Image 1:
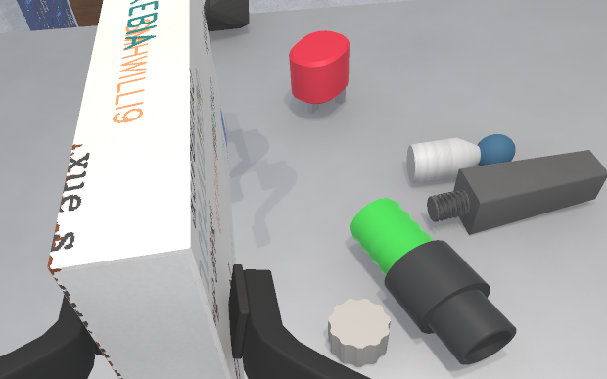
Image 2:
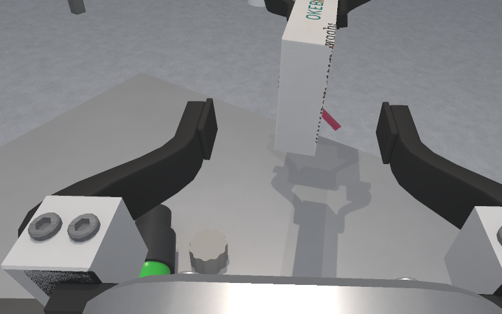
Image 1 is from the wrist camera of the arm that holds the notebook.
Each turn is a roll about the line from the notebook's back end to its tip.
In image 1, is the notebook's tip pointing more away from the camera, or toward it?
Away
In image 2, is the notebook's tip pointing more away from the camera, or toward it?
Toward
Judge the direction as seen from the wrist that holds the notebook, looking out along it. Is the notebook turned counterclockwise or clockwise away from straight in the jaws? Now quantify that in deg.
Counterclockwise, 15 deg
